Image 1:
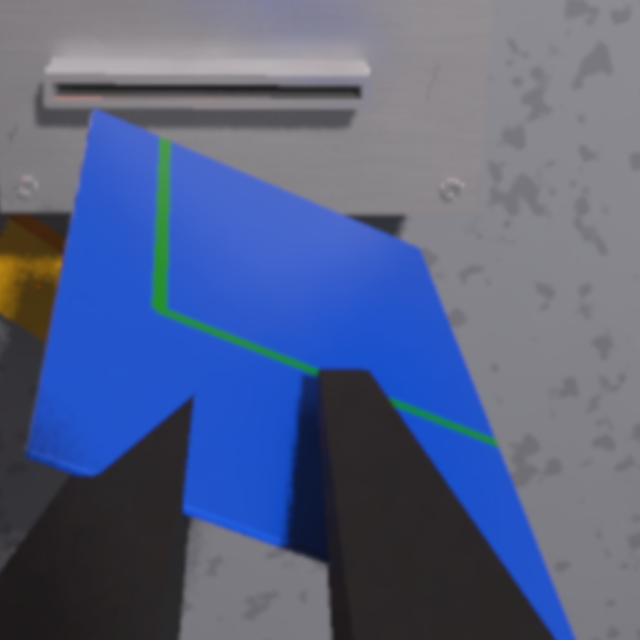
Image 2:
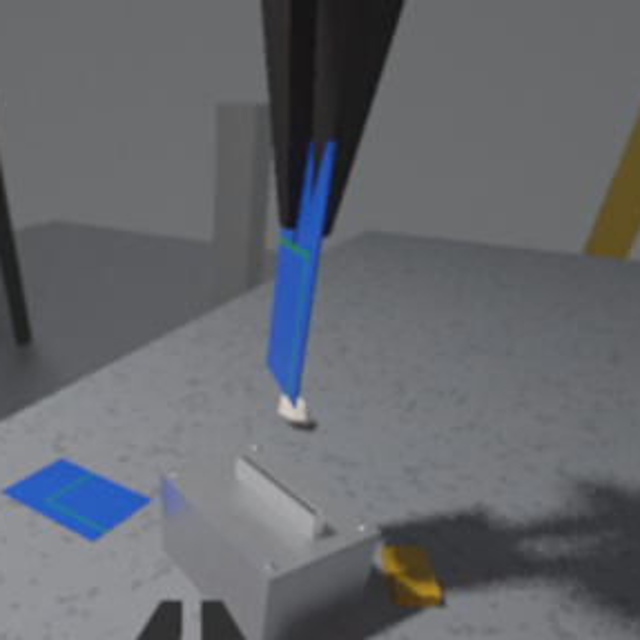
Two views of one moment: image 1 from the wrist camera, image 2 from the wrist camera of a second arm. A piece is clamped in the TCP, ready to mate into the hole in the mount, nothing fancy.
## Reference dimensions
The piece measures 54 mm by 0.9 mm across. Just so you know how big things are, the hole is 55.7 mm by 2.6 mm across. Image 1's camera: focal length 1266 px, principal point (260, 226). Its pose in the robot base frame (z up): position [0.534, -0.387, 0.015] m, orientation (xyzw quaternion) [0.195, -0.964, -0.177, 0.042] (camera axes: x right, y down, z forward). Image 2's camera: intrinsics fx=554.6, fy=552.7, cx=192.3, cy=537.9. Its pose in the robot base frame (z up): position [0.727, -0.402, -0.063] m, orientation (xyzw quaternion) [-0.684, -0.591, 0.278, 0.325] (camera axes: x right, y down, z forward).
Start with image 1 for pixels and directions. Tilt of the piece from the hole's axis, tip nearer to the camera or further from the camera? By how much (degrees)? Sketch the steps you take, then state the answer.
If it were straight, the piece would be seen about 19° from end-on
It's seen about 23° from end-on
Its back end leans 23 - 19 = 4° further from the camera, so its tip points nearer to the camera
Final answer: Nearer, 4°
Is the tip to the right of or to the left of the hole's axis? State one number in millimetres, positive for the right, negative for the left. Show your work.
Tip at (260, 182), hole at (207, 91)
Gap along the axis ≈ 44.4 mm
Pushed straight in, it lands at (257, 103)
Its miss has a component of 50.3 px to the right
Scale that way ≈ 5.51 px/mm
Offset = 50.3 / 5.51 = 9.1 mm
Final answer: 9.1
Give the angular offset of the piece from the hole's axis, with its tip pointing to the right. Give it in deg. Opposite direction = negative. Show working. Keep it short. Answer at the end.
Tip at (260, 182)
50 mm back along its center line: (285, 350)
If it were straight, that would be at (266, 326)
The difference has a component of 20.6 px to the right
At about 8.86 px/mm, that's 20.6 / 8.86 = 2.3 mm
Its back end leans asin(2.3 / 50) = 3° that way, so its tip points to the left
Final answer: -3
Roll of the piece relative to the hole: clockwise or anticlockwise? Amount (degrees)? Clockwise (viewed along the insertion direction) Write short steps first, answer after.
Across its tip, its midline runs from (101, 114) to (410, 246)
Matched to the hole, that would run from (87, 183) to (430, 180)
So it's rolled about 25° clockwise
Final answer: Clockwise, 25°
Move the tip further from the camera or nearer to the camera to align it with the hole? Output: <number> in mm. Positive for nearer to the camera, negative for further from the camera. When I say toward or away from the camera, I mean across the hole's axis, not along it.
1.8
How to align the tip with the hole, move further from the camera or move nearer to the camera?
Nearer
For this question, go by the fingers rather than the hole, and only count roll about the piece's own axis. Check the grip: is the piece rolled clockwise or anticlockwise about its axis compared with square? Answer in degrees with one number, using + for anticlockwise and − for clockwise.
-25
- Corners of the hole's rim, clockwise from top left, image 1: (53, 83), (361, 85), (360, 99), (54, 97)
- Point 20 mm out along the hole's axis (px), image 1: (204, 122)
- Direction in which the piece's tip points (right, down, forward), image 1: [-0.06, -0.41, 0.91]
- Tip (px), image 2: (279, 385)
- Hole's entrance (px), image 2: (278, 483)
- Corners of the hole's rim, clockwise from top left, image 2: (242, 457), (246, 456), (319, 512), (315, 514)
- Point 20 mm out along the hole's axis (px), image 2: (282, 445)
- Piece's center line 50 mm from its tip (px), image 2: (296, 257)
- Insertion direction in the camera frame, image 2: [0.00, 0.77, 0.63]
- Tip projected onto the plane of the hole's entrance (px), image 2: (270, 472)
